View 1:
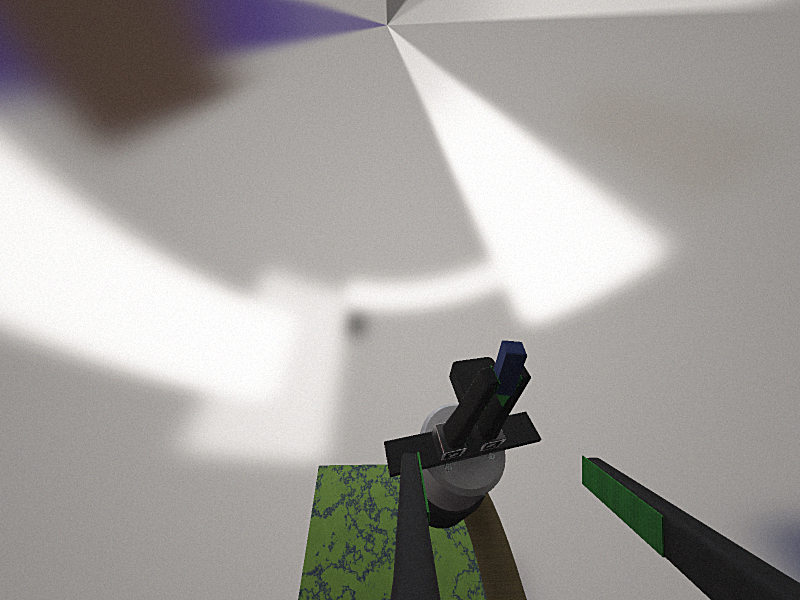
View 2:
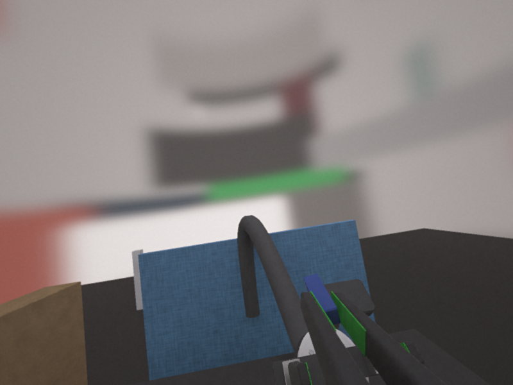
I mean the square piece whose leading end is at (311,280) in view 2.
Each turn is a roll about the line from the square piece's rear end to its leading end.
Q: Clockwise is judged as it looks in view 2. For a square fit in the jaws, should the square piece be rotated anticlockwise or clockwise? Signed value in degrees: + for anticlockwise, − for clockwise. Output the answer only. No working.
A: -20
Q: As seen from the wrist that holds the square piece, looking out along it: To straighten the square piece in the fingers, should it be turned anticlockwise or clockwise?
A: clockwise
